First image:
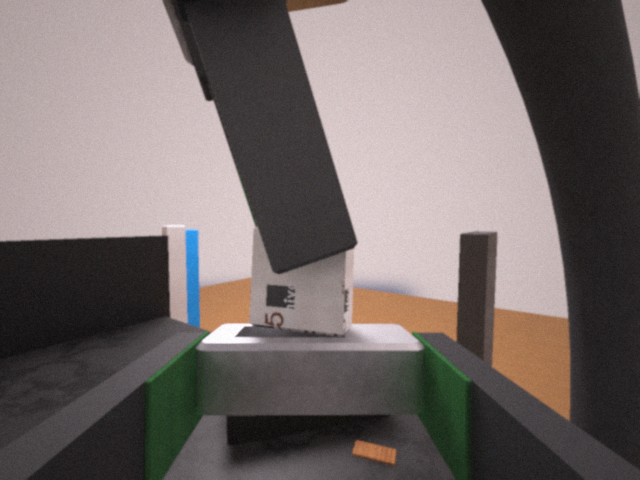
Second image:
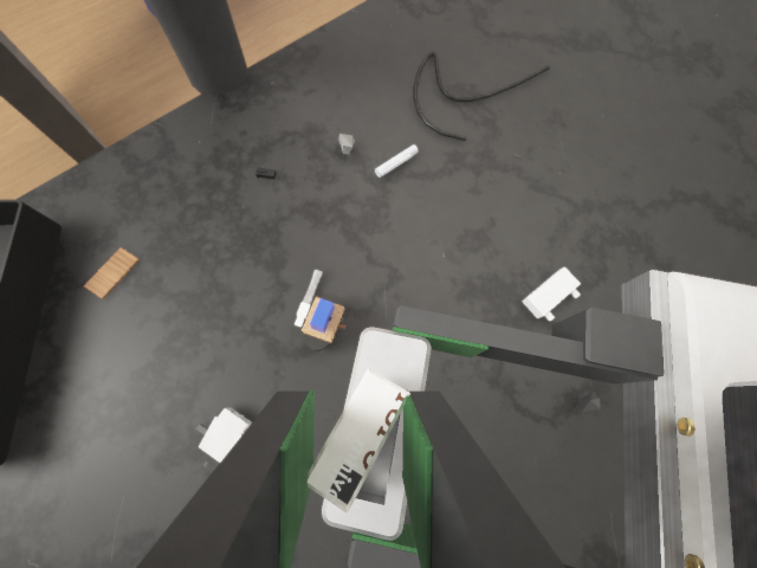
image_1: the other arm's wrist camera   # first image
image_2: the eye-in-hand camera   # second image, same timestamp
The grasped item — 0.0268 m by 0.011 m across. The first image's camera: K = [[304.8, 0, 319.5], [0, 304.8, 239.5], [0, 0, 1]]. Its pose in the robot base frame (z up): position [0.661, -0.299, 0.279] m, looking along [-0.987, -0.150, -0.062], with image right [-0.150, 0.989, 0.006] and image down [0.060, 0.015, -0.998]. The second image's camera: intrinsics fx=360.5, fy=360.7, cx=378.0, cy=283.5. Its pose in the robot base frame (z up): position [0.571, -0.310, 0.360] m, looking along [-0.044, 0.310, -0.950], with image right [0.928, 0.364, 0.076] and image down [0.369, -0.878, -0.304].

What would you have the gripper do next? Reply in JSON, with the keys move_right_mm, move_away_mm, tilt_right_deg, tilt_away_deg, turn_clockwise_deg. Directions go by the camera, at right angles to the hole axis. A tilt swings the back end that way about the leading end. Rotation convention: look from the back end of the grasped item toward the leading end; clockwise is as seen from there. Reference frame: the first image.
{"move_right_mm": -2.7, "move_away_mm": -2.5, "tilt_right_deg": -2, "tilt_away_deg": 0, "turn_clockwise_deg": -18}
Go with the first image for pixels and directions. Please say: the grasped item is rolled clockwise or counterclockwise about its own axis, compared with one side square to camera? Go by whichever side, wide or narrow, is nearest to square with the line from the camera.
Clockwise
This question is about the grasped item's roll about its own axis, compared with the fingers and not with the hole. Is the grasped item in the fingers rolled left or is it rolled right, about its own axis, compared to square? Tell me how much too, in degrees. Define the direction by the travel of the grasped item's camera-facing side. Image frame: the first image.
Left, 30°
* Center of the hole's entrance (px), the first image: [291, 331]
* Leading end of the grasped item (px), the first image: [301, 327]
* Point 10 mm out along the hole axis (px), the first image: [291, 294]
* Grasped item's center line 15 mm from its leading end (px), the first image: [303, 273]
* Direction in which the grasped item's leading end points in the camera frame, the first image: [-0.04, 1.00, -0.04]
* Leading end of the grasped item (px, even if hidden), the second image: [365, 432]
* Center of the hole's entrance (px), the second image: [372, 444]
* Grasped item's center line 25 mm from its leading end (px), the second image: [359, 435]
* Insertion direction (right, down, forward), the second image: [0.03, 0.33, 0.94]
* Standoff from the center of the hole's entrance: 0.6 mm
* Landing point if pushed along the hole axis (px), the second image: [365, 432]
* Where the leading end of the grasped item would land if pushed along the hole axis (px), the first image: [301, 329]
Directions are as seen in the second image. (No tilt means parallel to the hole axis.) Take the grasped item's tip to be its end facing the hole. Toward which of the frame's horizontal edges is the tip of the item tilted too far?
Toward the bottom edge
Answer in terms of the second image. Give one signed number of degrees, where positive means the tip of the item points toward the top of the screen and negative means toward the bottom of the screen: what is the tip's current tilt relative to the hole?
-2
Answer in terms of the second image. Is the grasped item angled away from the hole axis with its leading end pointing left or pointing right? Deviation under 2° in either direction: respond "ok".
ok
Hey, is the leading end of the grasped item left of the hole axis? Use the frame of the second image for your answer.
Yes
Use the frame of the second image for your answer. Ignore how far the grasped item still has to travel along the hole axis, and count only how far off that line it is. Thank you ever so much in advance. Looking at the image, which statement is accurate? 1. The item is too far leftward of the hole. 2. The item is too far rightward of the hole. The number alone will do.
1
